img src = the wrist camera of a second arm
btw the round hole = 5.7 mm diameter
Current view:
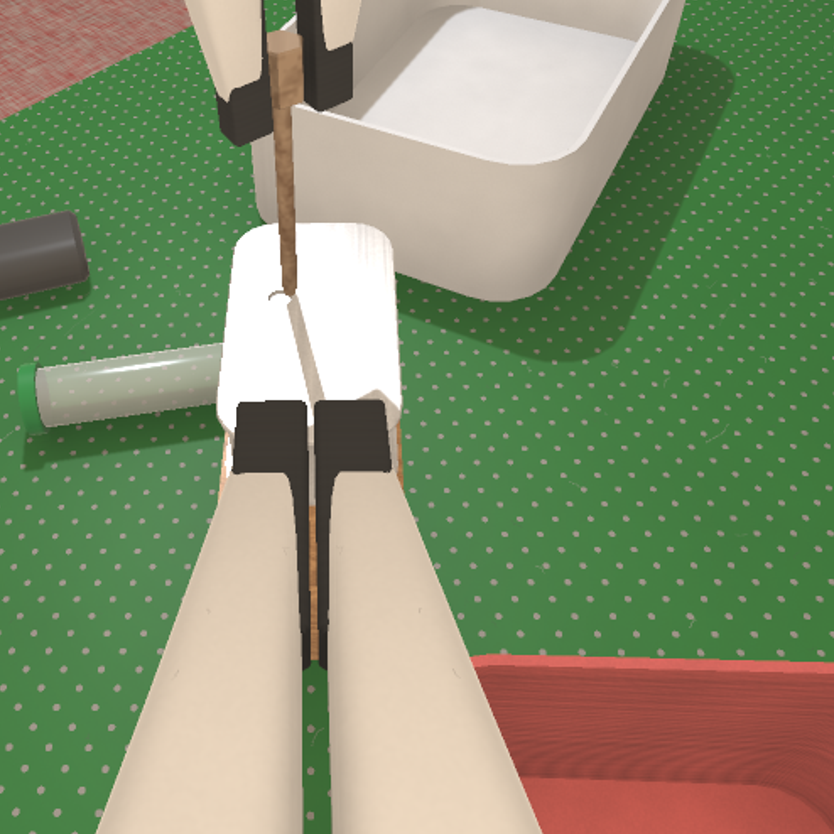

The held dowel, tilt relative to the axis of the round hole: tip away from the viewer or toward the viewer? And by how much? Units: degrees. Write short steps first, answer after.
If it were straight, the held dowel would be seen about 46° from end-on
It's seen about 47° from end-on
Its top leans 47 - 46 = 1° away from the viewer, so its tip points toward the viewer
Final answer: toward, 1 degree
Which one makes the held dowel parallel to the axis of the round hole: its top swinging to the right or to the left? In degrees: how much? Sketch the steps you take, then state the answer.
Tip at (290, 292)
50 mm back along its center line: (282, 121)
If it were straight, that would be at (279, 124)
The difference has a component of 2.7 px to the right
At about 4.67 px/mm, that's 2.7 / 4.67 = 0.6 mm
Its top leans asin(0.6 / 50) = 1° that way, so its tip points to the left
Final answer: left, 1 degree
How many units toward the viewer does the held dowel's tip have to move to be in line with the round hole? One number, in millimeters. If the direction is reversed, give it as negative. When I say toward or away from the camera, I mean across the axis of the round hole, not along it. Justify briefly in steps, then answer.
Tip at (290, 292), round hole at (280, 297)
Gap along the axis ≈ 0.2 mm
Pushed straight in, it lands at (290, 292)
Its miss has a component of 4.2 px away from the viewer
Scale that way ≈ 2.76 px/mm
Offset = 4.2 / 2.76 = 1.5 mm
Final answer: 1.5
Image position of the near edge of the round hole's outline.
(280, 305)
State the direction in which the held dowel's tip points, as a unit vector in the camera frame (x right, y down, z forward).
[0.04, 0.69, 0.72]
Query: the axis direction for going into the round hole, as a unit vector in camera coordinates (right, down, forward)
[0.05, 0.67, 0.74]
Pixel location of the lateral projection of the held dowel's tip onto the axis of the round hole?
(279, 297)
